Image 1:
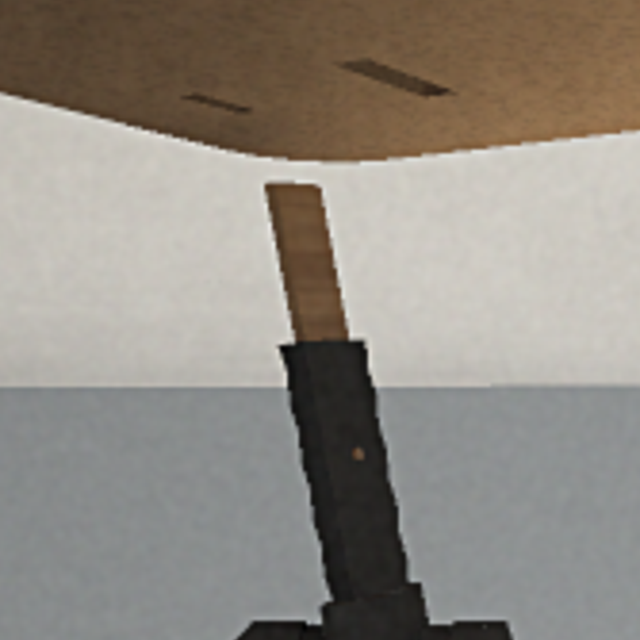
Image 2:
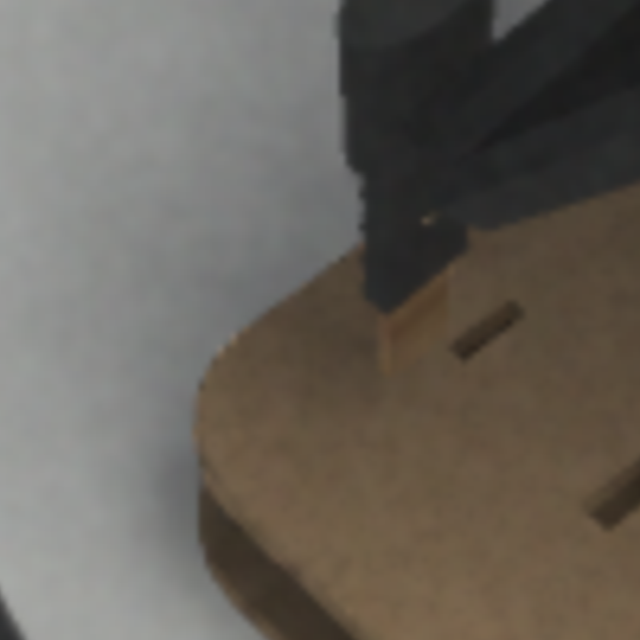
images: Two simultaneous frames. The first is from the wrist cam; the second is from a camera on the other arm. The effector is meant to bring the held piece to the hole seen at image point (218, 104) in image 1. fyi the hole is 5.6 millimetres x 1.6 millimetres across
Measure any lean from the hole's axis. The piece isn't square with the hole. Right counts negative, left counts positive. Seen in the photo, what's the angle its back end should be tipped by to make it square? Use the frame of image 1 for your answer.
7°

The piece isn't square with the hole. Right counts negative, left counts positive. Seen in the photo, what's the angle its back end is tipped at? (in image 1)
-7°

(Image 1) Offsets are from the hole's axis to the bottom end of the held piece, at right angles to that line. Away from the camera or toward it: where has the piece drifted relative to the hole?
Away from it

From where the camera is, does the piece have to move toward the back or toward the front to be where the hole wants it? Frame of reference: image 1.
front

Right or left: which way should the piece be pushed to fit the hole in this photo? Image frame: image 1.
It should be pushed to the left.

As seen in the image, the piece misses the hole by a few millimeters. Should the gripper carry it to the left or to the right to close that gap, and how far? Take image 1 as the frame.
To the left, 4.6 mm
